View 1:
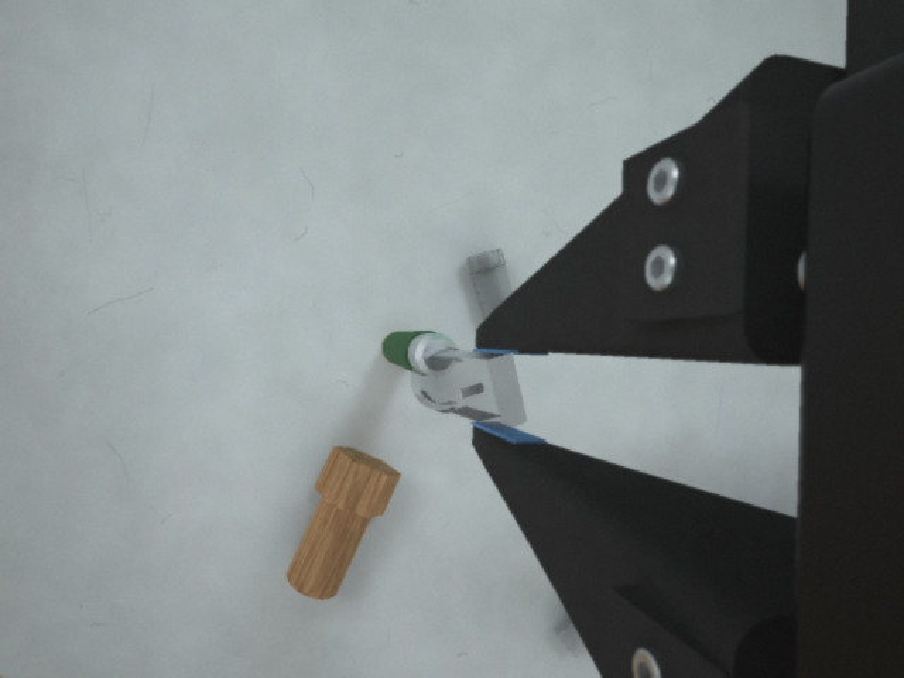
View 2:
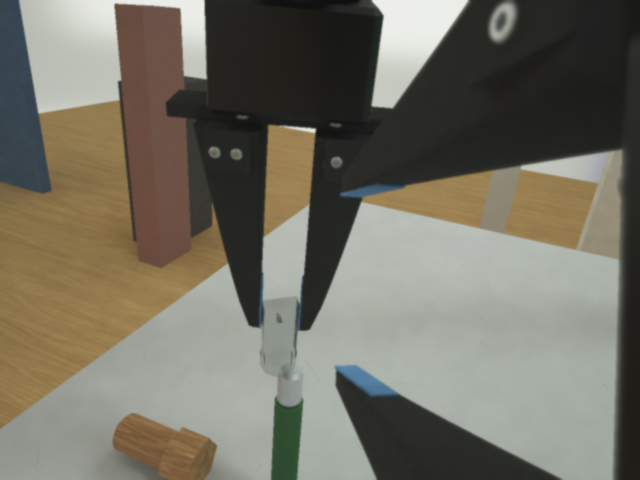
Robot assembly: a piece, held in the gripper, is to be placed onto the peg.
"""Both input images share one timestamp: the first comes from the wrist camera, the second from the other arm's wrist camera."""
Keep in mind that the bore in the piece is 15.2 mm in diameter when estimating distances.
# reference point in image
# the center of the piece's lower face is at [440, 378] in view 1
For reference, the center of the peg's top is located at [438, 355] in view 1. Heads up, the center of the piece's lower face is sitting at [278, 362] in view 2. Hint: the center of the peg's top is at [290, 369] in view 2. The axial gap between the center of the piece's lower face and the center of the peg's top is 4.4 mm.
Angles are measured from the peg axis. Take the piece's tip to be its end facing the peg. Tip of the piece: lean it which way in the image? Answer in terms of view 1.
Right
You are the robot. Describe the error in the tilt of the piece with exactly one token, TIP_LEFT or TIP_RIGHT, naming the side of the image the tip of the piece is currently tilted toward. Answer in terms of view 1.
TIP_LEFT
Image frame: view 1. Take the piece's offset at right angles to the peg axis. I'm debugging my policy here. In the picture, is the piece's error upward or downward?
Downward
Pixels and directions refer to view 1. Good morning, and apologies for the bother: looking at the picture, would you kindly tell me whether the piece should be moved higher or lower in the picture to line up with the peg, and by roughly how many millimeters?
Higher, by 7.3 mm
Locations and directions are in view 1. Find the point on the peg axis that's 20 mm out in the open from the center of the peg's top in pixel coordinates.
[451, 357]
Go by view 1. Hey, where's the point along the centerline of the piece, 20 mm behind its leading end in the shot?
[466, 383]
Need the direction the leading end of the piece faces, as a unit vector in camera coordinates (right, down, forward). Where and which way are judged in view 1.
[-0.39, 0.00, 0.92]
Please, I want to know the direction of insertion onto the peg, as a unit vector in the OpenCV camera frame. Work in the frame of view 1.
[-0.21, -0.01, 0.98]
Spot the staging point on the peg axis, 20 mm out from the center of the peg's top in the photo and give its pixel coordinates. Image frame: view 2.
[292, 339]
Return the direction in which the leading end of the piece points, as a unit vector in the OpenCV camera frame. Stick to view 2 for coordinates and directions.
[-0.08, 0.80, 0.59]
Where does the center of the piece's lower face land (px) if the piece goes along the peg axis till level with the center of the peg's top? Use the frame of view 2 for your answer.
[277, 368]
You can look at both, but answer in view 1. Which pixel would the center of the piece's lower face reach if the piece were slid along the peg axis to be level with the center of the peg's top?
[437, 377]
